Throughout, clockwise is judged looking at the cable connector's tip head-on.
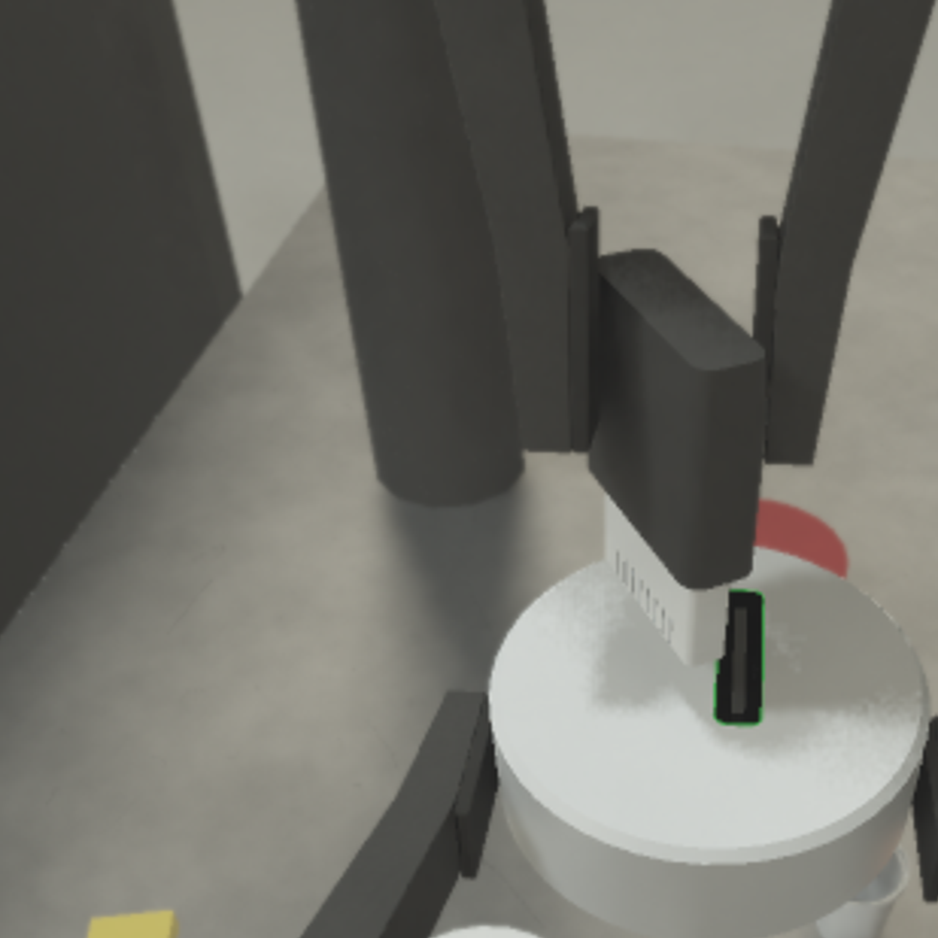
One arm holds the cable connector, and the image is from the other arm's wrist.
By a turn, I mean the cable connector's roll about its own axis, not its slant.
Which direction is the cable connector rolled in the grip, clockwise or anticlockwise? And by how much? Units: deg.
30° clockwise
